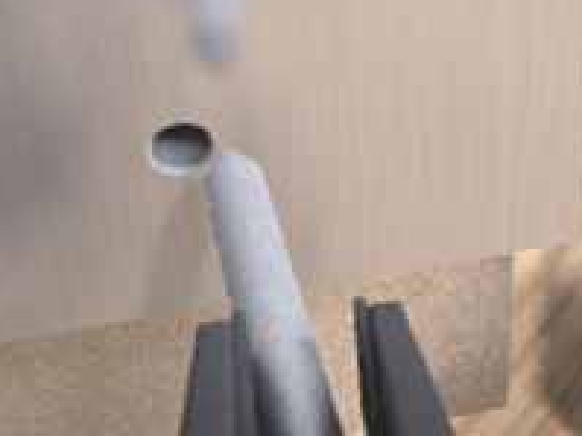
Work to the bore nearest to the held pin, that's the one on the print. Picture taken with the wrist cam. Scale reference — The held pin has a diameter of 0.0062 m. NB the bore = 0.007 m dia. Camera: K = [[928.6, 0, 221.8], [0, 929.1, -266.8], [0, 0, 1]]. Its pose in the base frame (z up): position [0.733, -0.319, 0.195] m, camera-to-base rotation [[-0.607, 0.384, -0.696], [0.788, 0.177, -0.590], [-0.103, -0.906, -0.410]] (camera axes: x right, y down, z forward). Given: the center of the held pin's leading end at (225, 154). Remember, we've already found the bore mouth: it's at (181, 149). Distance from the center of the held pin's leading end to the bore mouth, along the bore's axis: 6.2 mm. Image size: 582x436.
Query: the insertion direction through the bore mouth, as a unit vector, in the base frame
[-0.72, -0.69, 0.00]

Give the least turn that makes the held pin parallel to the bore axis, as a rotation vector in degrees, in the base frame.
[-2, 2, -6]

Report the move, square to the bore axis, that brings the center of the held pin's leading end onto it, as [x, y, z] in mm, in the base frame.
[3.4, -3.5, -5.1]

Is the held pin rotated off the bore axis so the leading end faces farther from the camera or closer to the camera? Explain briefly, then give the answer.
If it were straight, the held pin would be seen about 48° from end-on
It's seen about 45° from end-on
Its rear end leans 48 - 45 = 3° closer to the camera, so its leading end points farther from the camera
So: farther

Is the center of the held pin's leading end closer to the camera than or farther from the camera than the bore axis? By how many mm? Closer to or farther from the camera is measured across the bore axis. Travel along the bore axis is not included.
closer, 5.2 mm

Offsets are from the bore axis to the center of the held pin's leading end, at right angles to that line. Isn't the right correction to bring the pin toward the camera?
No
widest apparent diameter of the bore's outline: 61 px
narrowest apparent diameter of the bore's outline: 45 px
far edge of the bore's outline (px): (184, 171)
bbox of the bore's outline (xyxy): [150, 126, 212, 171]
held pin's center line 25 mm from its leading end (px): (289, 385)
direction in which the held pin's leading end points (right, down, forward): [-0.20, -0.33, 0.92]
